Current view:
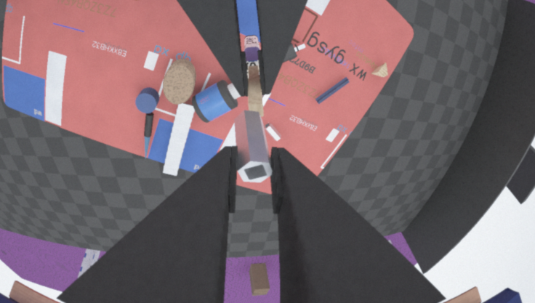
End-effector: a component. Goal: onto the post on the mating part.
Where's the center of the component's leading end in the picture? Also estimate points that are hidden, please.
[248, 120]
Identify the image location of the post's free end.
[256, 110]
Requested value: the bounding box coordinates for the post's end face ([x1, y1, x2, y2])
[248, 103, 263, 117]
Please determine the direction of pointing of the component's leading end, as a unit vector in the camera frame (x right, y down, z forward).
[-0.04, -0.70, 0.71]
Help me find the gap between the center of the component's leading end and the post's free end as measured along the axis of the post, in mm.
3.9
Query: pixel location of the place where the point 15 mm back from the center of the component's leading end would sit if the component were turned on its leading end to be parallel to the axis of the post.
[248, 140]
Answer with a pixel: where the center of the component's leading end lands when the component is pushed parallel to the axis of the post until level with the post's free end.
[248, 116]
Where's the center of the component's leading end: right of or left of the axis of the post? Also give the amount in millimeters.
3.3 mm left
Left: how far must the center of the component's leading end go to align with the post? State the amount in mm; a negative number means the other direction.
-3.3
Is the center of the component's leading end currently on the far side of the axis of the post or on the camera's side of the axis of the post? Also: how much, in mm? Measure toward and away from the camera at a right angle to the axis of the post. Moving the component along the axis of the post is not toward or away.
2.6 mm to the far side
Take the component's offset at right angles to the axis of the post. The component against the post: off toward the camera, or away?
away
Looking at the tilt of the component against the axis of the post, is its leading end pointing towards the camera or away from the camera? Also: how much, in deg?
8.3 deg towards
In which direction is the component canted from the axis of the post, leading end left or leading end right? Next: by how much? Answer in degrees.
4.9 deg left
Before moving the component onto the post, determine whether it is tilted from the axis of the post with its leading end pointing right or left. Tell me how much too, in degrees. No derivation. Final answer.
4.9 deg left
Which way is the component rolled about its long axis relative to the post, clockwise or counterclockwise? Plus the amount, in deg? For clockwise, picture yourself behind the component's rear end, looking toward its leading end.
13.0 deg counterclockwise
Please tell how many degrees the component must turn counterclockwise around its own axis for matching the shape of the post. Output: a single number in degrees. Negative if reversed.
-13.0
